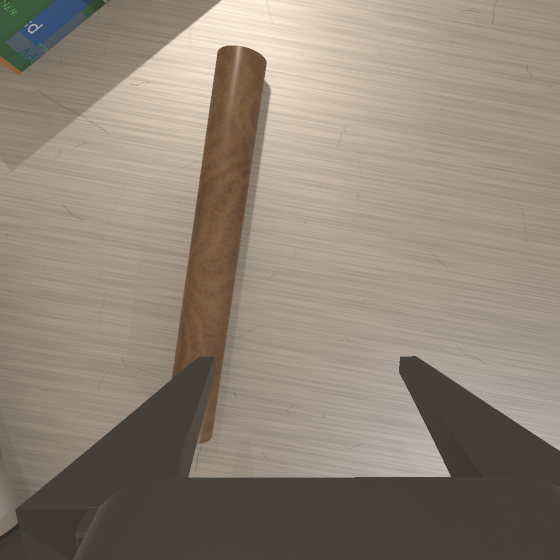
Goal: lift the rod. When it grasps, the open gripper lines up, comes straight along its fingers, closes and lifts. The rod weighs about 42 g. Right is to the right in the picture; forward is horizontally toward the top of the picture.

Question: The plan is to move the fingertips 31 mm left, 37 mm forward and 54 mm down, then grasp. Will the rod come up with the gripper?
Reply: Yes

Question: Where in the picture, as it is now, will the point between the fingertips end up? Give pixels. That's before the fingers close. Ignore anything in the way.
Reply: [232, 256]

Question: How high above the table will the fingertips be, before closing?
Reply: 9 mm
